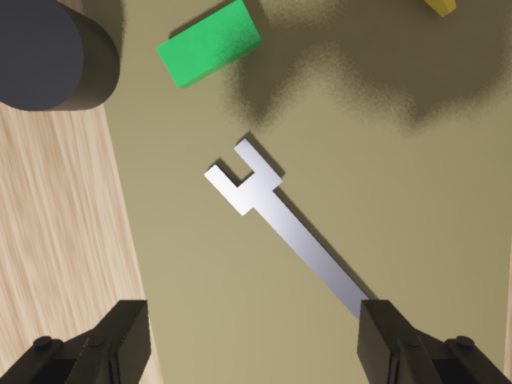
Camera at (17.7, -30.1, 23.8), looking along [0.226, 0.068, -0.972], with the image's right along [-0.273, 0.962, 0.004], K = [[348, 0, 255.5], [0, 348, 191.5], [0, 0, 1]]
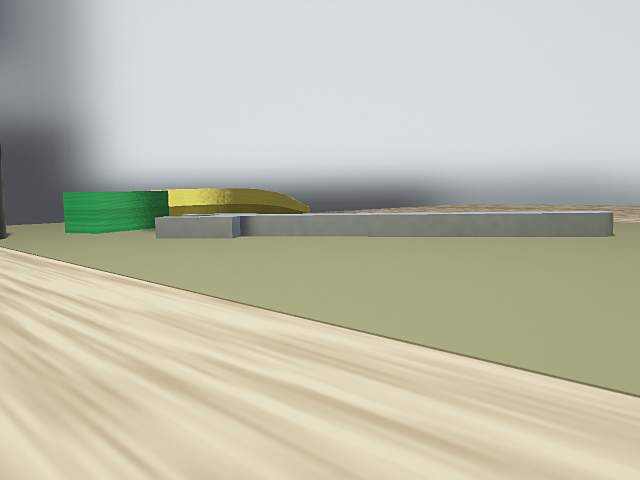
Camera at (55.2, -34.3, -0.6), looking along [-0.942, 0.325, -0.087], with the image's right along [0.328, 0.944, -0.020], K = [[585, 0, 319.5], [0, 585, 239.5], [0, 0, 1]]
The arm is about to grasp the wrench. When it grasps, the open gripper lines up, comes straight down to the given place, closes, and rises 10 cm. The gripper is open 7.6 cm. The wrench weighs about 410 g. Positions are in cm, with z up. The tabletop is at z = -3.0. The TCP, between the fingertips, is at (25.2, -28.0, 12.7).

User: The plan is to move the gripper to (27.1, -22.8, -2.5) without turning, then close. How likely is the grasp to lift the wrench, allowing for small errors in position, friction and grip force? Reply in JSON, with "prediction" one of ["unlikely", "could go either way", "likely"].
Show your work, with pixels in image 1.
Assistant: Open fingertips: (263, 246) and (357, 246)
Their height above the table: 0.5 cm
Way in: clear.
The fingers overlap it by 0.6 cm from their tips.
Width at the pads: 4.3 cm
Once gripped, the pads press on it head-on.
Weight: about 410 g
Center of mass: (309, 249), 0.2 cm horizontally from the middle of where it's gripped
The pads can hold that.
Answer: {"prediction": "likely"}

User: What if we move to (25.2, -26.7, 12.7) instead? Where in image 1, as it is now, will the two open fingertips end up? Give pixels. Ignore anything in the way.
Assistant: (184, 335) and (392, 335)

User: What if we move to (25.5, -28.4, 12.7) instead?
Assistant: (138, 330) and (346, 330)

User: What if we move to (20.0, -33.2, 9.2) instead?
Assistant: (78, 139) and (260, 140)

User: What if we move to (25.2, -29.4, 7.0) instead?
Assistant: (155, 253) and (302, 253)

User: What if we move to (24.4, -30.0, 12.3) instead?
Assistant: (104, 289) and (311, 289)

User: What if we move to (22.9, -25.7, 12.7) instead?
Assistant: (228, 287) and (443, 288)

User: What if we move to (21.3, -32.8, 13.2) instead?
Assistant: (22, 193) and (263, 194)

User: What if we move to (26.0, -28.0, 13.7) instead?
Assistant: (136, 366) and (359, 365)
